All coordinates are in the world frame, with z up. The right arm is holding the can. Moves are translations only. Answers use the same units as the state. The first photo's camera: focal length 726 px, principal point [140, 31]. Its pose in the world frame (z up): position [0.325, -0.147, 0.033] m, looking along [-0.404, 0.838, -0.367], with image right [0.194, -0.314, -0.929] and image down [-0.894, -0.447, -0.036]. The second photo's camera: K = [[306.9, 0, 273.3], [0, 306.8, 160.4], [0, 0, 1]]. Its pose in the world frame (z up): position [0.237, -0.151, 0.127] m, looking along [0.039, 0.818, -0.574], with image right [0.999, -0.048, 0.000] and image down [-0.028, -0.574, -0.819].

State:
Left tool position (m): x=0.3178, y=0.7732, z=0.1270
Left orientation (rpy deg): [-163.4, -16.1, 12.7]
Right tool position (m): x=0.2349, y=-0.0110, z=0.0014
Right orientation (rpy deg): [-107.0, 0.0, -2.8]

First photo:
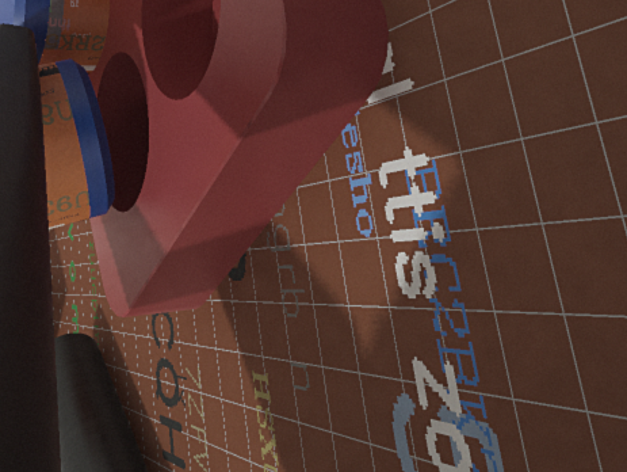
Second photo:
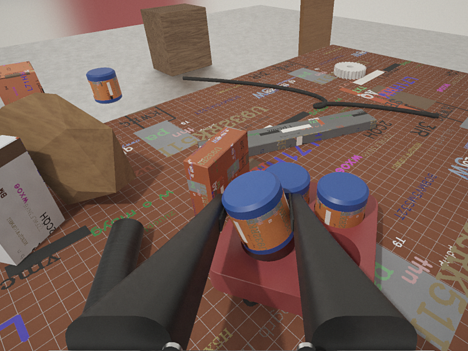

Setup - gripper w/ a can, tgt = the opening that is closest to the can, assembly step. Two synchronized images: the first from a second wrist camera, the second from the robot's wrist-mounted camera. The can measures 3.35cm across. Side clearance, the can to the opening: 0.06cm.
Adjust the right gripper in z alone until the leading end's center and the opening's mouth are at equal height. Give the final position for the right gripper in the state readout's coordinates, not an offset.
x=0.2349, y=-0.0110, z=-0.0045

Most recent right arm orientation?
[-107.0, 0.0, -2.8]
